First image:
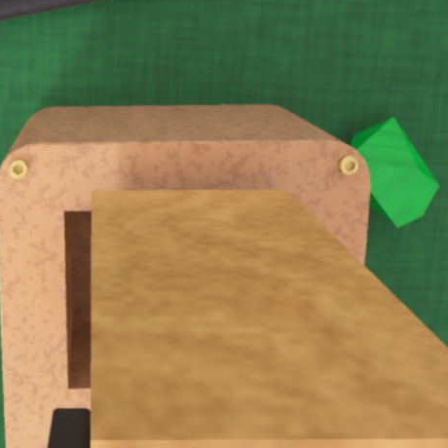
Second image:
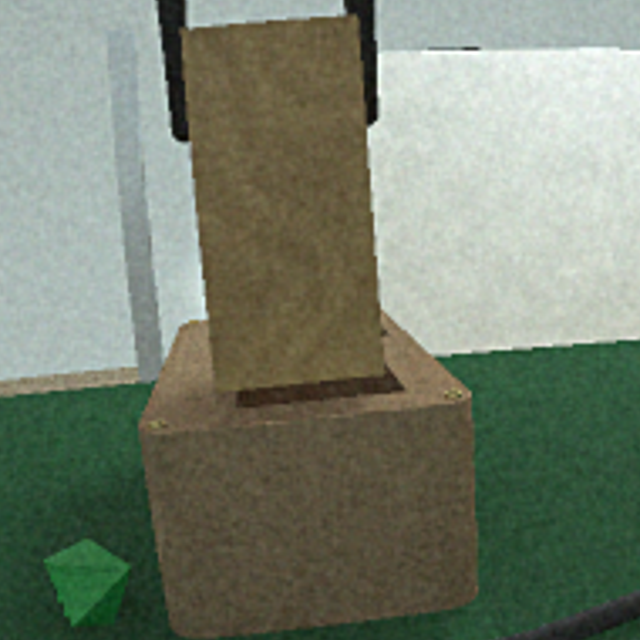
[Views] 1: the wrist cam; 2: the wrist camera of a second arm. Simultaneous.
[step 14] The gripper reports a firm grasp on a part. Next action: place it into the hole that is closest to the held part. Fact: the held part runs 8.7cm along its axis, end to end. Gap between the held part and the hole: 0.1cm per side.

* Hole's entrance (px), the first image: (161, 301)

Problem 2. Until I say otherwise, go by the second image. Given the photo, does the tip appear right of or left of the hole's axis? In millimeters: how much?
Left, 4.7 mm
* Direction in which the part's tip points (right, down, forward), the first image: [-0.01, -0.22, 0.98]
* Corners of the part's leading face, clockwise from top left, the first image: (91, 190), (287, 189), (276, 368), (91, 369)
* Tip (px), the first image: (186, 282)
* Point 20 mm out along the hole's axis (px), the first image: (169, 342)
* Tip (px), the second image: (296, 366)

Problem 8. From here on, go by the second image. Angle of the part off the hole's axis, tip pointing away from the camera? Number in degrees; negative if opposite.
0
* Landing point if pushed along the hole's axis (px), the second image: (298, 388)

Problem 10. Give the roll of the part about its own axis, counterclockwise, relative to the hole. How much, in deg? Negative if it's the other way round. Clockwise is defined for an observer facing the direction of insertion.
-1
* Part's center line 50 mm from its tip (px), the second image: (279, 177)

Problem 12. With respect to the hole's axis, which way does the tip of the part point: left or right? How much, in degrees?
0°

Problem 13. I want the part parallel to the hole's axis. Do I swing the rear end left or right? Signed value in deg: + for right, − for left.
0
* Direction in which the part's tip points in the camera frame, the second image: [0.08, 0.96, 0.25]
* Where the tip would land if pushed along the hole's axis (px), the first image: (183, 271)
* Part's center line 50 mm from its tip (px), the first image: (230, 412)
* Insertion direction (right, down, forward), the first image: [0.00, -0.21, 0.98]
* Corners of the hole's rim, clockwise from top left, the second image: (236, 372), (381, 357), (407, 391), (235, 408)

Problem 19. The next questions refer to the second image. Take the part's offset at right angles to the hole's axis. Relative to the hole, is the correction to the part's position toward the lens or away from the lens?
Away from the lens

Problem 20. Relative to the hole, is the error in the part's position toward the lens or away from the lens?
Toward the lens
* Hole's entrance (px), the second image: (315, 380)

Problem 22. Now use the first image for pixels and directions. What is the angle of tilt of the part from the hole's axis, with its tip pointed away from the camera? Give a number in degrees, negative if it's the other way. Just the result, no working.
0

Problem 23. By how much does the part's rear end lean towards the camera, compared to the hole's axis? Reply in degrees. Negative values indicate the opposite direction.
0
